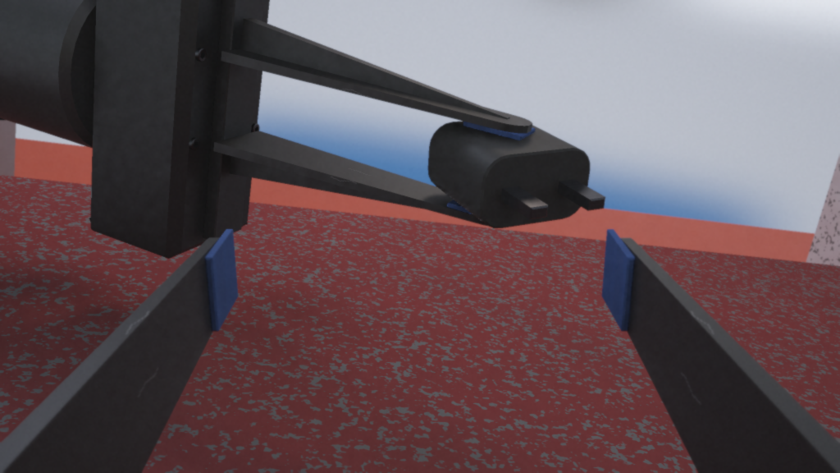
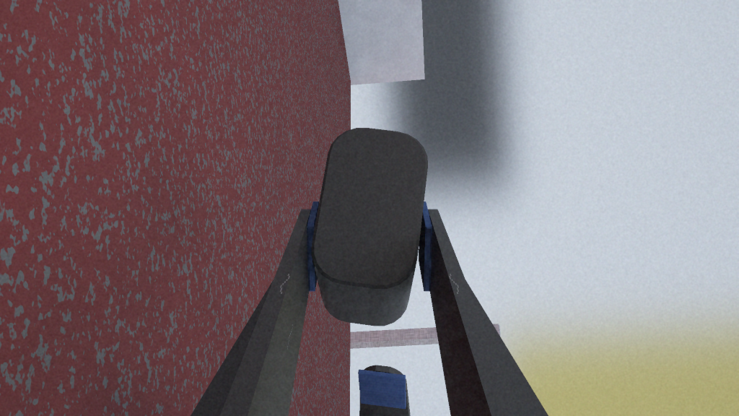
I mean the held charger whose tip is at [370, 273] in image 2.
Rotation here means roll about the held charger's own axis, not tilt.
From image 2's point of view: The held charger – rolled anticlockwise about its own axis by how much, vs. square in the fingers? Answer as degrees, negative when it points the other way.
-8
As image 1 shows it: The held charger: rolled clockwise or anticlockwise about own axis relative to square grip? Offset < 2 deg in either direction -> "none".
Anticlockwise
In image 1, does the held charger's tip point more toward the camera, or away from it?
Toward
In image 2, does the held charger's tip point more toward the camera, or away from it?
Away
